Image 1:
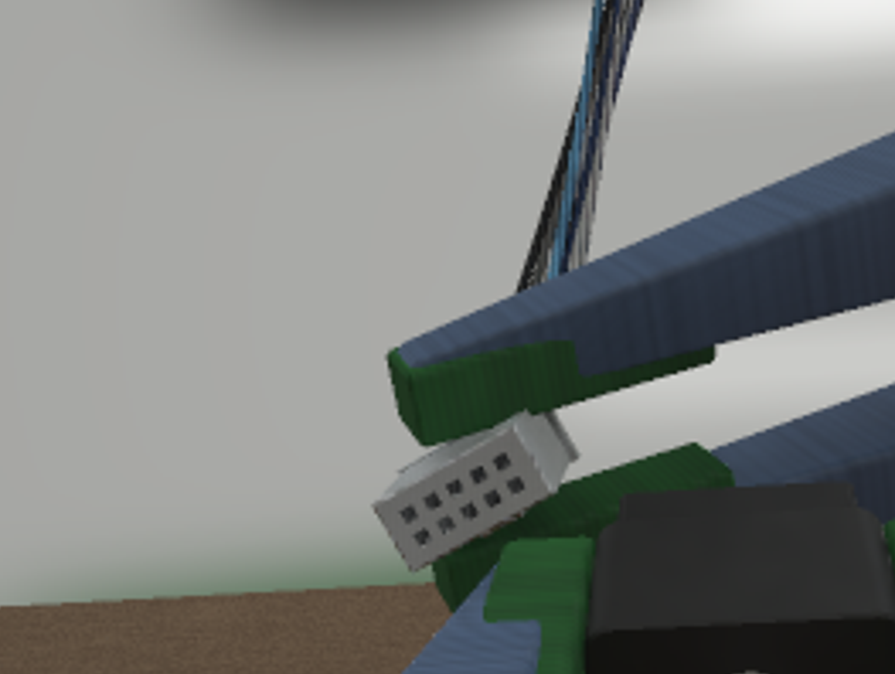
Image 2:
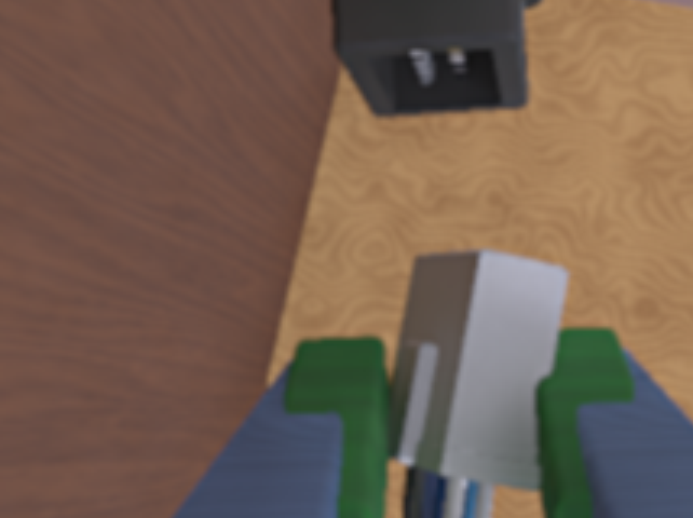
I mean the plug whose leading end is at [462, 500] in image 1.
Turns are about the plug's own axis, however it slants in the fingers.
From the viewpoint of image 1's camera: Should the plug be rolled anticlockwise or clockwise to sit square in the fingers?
clockwise
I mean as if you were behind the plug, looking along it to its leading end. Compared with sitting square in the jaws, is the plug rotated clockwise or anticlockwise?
clockwise
